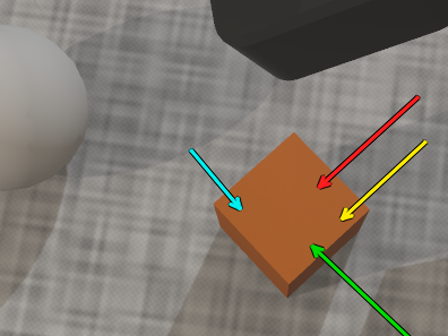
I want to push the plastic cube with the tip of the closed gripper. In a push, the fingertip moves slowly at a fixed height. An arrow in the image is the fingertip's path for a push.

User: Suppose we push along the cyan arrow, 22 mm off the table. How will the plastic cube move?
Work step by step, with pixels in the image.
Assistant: The push goes from (191, 150) to (239, 208).
In the image, it goes mostly down.
The center of mass is at (290, 218).
The push's line passes left of the center of mass.
Pushing down, left of the center of mass, turns it counterclockwise.
Answer: It slides, and turns counterclockwise by about 30° (seen from above).
